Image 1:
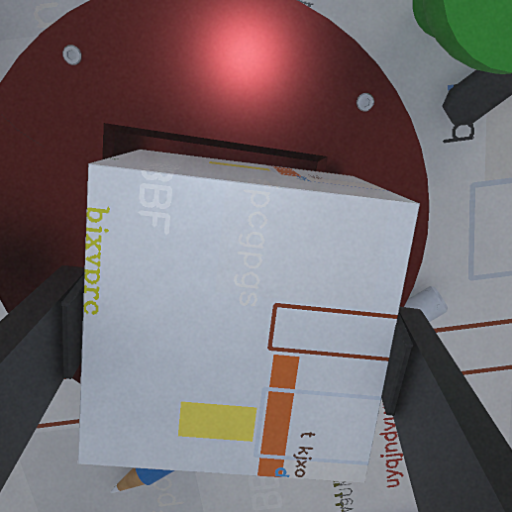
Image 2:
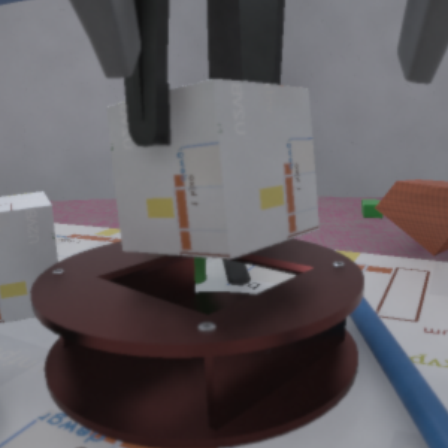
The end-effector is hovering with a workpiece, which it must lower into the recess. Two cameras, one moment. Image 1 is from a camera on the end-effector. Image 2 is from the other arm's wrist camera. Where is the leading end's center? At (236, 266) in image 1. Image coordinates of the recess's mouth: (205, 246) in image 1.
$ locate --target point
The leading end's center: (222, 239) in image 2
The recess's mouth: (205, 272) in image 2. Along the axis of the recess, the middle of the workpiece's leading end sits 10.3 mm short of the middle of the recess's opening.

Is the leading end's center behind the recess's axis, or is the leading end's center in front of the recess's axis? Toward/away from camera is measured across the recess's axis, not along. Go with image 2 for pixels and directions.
behind
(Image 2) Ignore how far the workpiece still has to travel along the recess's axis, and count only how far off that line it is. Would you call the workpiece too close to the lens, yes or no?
No
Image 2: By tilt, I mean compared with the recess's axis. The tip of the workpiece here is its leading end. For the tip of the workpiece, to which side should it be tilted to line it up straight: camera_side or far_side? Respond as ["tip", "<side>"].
["tip", "far_side"]
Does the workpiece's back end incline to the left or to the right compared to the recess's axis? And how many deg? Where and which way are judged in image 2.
left, 4 degrees
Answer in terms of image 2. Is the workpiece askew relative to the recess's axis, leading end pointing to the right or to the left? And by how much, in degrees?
right, 4 degrees
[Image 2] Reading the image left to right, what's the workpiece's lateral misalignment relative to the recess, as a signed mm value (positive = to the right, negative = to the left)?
+6.5 mm
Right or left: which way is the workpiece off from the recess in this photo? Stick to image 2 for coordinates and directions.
It's off to the right.
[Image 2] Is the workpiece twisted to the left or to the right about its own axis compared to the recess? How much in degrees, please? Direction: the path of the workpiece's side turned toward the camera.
right, 1 degree
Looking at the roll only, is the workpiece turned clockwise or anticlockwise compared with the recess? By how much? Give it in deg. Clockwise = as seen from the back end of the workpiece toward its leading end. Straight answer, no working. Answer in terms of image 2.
anticlockwise, 1 degree
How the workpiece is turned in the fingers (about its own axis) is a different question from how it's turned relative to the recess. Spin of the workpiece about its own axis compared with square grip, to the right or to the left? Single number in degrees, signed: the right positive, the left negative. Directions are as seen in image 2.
0
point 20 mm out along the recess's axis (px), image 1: (200, 272)
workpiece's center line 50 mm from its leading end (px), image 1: (240, 334)
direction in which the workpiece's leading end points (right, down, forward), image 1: [-0.07, -0.29, 0.96]
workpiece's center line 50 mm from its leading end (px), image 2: (209, 102)
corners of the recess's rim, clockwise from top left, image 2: (103, 276), (203, 245), (306, 267), (207, 311)
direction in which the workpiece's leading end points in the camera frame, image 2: [0.09, 0.97, 0.22]
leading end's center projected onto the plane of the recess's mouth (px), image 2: (222, 266)
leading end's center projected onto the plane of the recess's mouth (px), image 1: (237, 253)
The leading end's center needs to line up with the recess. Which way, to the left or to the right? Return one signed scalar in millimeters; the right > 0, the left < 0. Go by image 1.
-8.7
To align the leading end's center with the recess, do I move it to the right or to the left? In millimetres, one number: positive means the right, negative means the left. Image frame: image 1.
-8.7
